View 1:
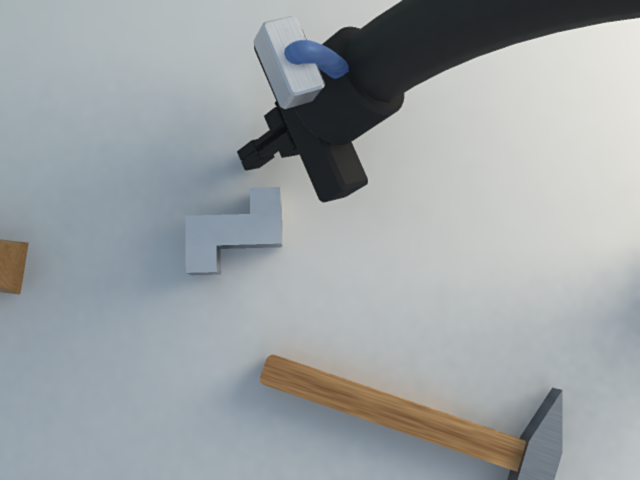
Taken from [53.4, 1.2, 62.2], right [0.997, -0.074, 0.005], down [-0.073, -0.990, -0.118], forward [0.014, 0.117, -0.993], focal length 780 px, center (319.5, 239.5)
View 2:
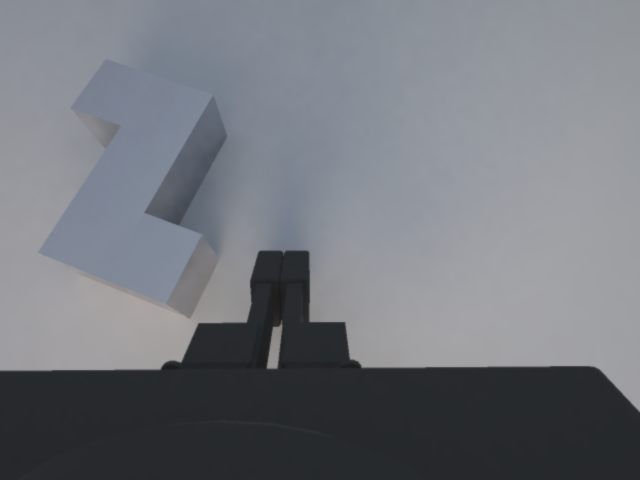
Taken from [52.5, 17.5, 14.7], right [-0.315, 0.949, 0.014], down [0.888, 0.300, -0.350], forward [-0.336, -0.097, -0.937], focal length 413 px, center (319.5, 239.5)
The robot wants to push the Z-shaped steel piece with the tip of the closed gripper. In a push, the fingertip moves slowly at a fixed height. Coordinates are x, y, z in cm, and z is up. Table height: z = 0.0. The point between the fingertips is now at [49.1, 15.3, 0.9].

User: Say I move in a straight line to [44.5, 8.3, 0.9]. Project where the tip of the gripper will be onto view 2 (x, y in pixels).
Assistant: [159, 114]

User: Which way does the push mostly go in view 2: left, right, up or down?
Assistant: up

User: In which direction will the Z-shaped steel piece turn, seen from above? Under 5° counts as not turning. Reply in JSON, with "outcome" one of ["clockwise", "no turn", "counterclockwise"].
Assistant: {"outcome": "counterclockwise"}

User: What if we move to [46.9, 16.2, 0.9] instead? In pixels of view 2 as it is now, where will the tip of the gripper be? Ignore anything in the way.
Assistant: [328, 224]
